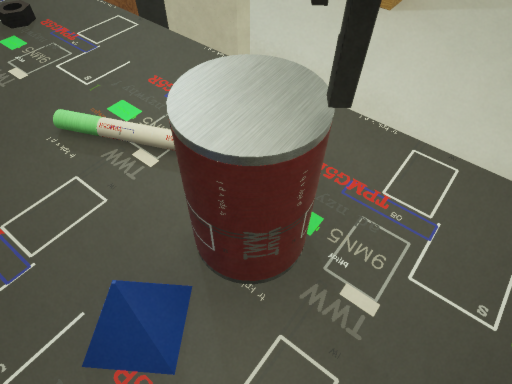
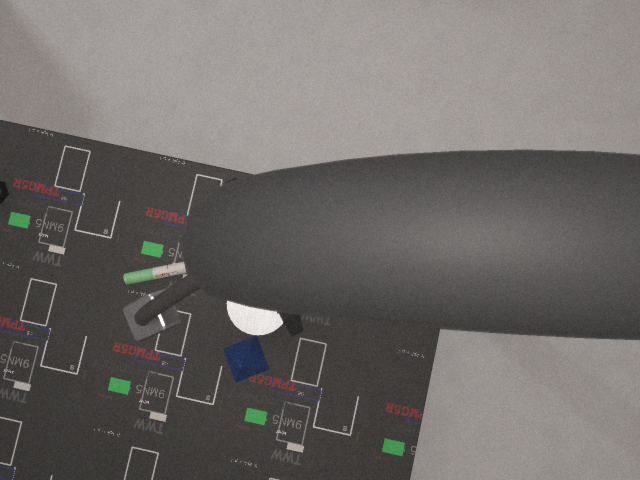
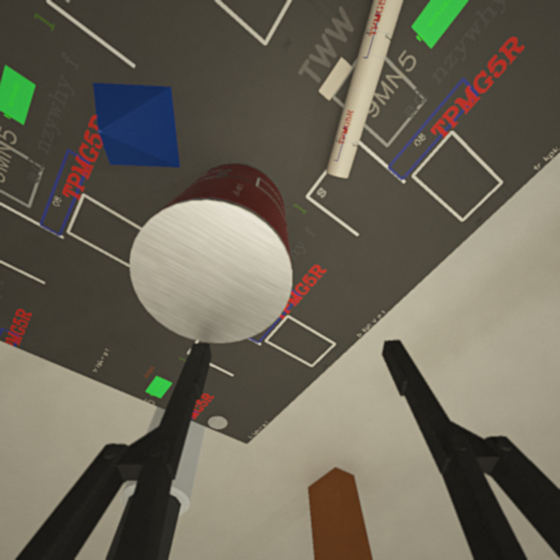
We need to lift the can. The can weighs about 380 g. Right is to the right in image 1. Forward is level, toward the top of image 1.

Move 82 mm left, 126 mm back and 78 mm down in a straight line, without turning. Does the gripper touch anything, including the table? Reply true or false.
true
